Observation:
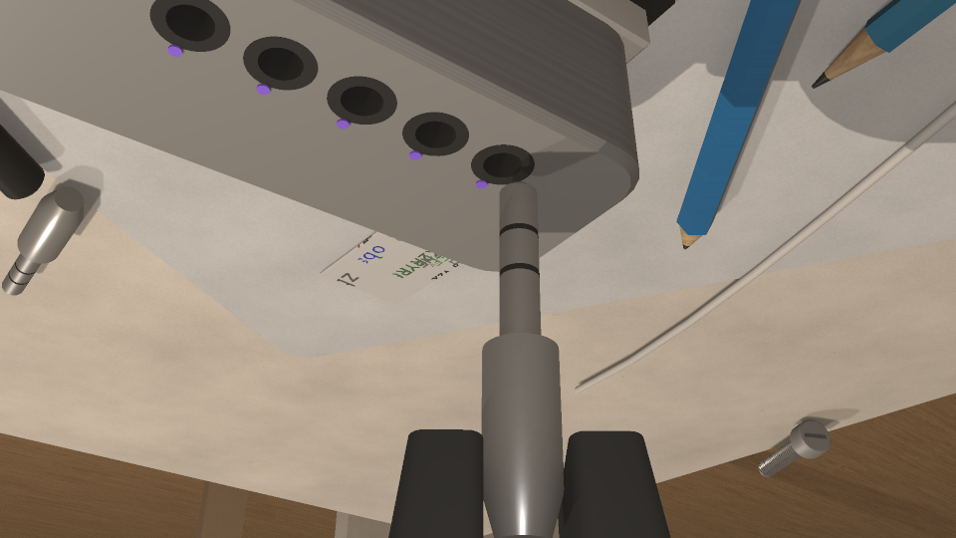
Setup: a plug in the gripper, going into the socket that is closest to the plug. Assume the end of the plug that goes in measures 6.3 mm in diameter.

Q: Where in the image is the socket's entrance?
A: (502, 165)
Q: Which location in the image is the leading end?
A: (518, 189)
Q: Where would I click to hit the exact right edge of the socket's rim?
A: (522, 164)
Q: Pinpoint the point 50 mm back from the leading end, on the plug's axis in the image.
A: (522, 479)
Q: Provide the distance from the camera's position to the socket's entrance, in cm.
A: 14.9 cm
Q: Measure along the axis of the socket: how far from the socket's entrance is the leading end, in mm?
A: 3.1 mm
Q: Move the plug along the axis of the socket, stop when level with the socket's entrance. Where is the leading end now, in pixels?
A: (517, 174)
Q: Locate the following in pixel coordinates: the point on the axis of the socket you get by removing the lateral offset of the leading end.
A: (503, 180)
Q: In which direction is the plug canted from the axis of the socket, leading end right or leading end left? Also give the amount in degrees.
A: Right, 1°
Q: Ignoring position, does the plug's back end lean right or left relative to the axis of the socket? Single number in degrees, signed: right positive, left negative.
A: -1
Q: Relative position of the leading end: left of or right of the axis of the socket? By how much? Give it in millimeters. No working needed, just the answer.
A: Right, 2.5 mm
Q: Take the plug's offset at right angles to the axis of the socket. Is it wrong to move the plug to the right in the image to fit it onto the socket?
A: Yes
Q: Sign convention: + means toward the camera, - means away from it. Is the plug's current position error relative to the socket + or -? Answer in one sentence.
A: The error is -.
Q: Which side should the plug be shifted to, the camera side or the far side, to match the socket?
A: The camera side, 2.7 mm.
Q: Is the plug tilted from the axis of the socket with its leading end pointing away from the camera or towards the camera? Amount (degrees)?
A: Towards, 1°
